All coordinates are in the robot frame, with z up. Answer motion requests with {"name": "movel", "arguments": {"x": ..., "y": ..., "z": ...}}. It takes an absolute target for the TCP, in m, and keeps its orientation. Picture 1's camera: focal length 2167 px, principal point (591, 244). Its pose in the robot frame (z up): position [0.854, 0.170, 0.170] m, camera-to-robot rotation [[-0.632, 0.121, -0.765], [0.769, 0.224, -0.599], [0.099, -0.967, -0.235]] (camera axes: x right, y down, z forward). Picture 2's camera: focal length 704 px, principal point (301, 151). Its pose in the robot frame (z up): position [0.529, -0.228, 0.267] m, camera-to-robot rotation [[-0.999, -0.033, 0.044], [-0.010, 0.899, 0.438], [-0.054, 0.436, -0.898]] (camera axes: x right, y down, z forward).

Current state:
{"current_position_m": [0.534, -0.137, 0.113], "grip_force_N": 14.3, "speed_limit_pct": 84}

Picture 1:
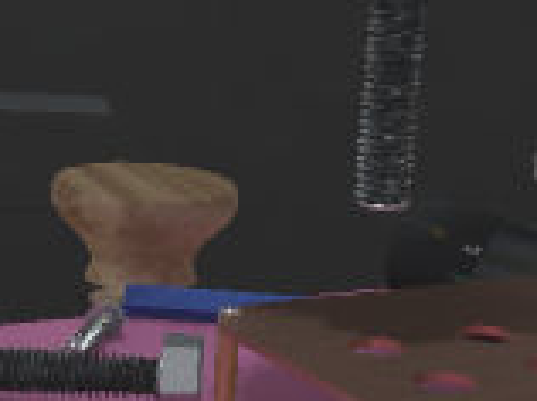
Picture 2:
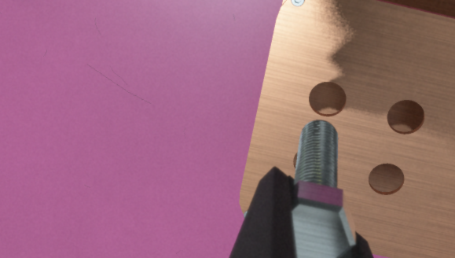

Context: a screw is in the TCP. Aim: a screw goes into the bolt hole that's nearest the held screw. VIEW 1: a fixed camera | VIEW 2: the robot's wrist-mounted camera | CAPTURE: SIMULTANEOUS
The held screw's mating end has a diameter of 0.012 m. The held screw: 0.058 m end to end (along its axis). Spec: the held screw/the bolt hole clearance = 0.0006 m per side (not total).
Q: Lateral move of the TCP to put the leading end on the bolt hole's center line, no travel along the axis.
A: {"name": "movel", "arguments": {"x": 0.532, "y": -0.137, "z": 0.113}}

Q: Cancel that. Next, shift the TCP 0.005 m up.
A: {"name": "movel", "arguments": {"x": 0.534, "y": -0.137, "z": 0.118}}
